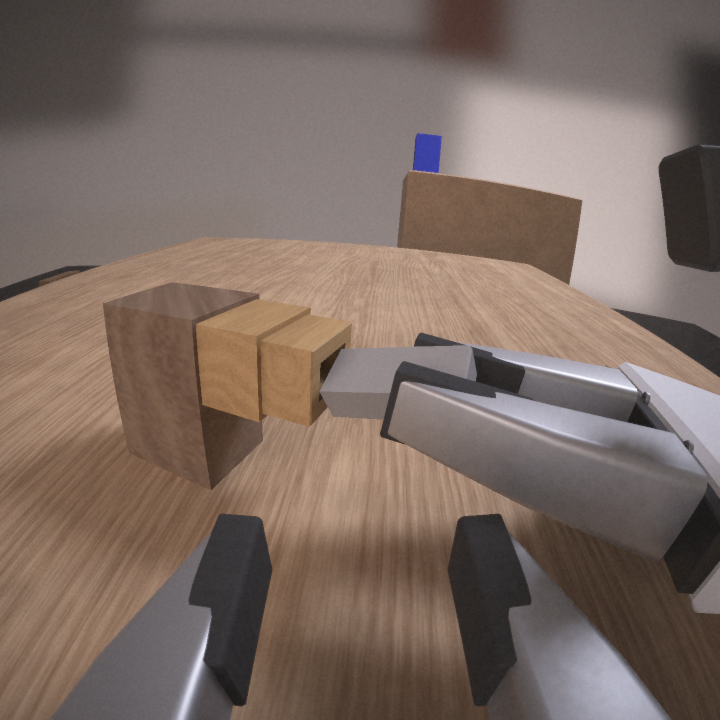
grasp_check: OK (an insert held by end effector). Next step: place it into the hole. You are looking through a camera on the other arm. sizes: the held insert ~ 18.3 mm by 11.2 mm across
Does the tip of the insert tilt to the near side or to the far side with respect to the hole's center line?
Far side
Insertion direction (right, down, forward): [-0.94, -0.19, 0.28]

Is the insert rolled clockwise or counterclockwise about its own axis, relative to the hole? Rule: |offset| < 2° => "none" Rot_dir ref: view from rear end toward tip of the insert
Counterclockwise

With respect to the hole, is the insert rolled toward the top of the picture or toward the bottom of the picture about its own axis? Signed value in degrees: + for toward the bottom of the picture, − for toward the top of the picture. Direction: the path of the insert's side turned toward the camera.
24
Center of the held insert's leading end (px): (335, 382)

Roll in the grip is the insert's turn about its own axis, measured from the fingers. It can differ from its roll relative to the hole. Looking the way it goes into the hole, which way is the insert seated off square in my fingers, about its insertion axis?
Counterclockwise

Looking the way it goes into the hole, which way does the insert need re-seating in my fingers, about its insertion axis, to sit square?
Clockwise
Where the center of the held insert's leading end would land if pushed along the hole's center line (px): (330, 381)
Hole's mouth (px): (332, 371)
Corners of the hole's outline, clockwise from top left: (320, 363), (345, 342), (343, 377), (319, 402)
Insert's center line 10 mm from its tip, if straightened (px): (366, 389)
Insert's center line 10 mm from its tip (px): (364, 382)

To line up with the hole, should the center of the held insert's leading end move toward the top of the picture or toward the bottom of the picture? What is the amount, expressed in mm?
3 mm up

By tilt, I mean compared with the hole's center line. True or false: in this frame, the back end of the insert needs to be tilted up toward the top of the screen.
False

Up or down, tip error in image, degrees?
Down 10°
